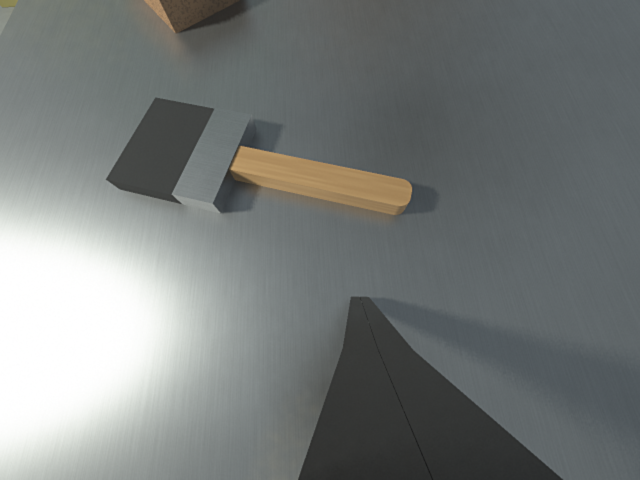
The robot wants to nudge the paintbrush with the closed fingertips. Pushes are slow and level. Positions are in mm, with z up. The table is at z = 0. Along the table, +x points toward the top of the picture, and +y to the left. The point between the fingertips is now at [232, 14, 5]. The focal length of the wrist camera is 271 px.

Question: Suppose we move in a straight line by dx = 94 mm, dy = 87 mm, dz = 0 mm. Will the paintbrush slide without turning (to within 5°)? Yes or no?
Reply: Yes
